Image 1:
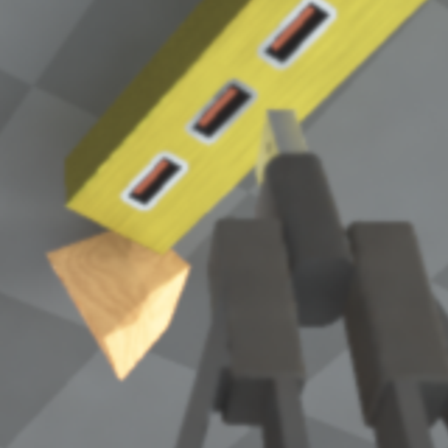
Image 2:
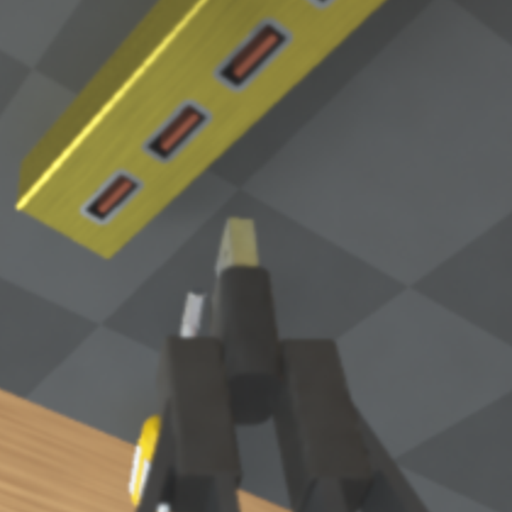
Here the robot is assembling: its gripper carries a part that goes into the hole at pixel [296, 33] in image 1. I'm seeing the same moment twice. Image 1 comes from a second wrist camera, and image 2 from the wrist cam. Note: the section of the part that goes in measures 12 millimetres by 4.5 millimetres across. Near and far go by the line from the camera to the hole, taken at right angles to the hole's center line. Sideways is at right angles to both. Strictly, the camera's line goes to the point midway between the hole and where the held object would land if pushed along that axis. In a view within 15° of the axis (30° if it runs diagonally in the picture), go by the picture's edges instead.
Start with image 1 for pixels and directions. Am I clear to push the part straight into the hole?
Not yet. Turn the part 33.7° clockwise, as seen from its rear end. Shift the part 8.3 mm right and 3.7 mm away from the camera. Then guide it straight in.
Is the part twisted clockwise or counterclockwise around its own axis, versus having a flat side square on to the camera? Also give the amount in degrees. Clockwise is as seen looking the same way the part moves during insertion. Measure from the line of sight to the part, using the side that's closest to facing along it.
21.2° clockwise
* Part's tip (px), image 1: (274, 139)
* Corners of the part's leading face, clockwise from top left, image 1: (266, 107), (294, 107), (282, 169), (255, 169)
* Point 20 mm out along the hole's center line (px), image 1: (317, 98)
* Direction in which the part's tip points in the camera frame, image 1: [-0.03, -0.71, 0.70]
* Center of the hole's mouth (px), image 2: (176, 132)
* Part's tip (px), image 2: (234, 243)
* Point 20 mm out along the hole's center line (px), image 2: (180, 198)
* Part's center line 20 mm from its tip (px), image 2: (242, 327)
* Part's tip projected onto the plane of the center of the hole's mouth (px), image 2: (222, 135)
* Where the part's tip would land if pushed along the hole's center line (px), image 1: (246, 32)
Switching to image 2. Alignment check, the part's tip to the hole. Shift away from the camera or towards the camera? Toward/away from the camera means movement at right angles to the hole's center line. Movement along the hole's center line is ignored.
Towards
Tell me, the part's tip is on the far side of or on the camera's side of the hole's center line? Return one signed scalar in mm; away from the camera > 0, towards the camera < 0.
2.3
